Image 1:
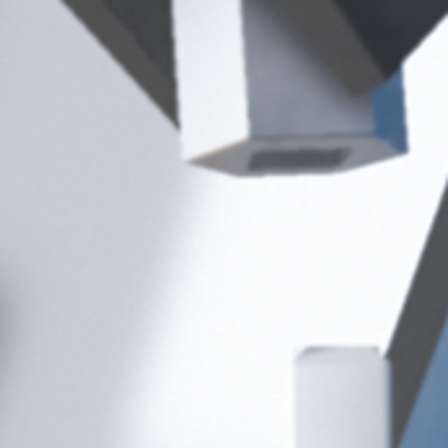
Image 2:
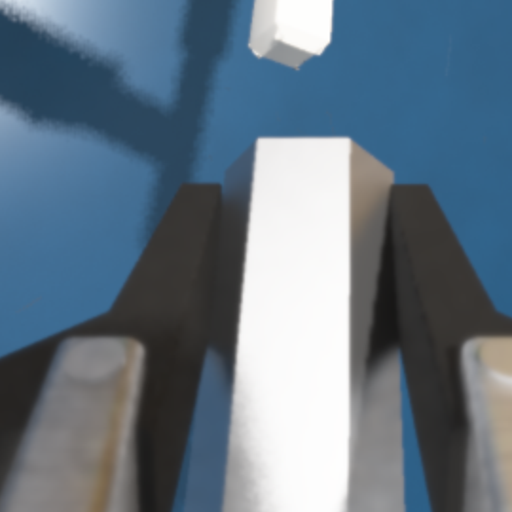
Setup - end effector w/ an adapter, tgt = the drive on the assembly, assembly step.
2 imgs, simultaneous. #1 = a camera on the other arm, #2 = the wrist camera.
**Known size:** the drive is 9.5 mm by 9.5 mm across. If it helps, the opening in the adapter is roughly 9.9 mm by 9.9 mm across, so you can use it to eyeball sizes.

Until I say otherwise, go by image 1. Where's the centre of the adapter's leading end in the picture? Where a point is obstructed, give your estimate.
(299, 159)

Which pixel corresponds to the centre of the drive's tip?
(335, 344)

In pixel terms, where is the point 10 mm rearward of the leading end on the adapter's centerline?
(292, 60)

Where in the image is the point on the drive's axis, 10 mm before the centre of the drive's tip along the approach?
(334, 240)

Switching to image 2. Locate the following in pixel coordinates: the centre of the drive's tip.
(287, 54)

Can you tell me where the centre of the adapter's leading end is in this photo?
(308, 169)

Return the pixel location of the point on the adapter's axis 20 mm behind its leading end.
(301, 327)

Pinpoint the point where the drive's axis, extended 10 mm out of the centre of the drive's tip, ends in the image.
(281, 114)

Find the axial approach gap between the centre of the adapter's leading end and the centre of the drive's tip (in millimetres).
18.4

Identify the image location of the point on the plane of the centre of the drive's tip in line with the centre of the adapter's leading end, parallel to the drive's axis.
(316, 52)

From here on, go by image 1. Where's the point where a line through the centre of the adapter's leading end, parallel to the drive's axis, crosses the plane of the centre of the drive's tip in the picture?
(301, 345)

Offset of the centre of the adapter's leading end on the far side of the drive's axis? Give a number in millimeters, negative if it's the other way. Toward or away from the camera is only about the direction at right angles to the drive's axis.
+3.1

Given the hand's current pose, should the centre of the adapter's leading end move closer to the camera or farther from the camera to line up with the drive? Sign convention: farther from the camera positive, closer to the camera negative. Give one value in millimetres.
-3.1

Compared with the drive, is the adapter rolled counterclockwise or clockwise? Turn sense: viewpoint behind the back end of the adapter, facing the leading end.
counterclockwise

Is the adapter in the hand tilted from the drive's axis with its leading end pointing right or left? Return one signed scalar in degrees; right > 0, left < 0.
+3

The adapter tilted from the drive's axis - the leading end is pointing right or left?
right

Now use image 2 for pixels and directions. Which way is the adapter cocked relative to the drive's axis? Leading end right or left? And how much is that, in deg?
1 degree left
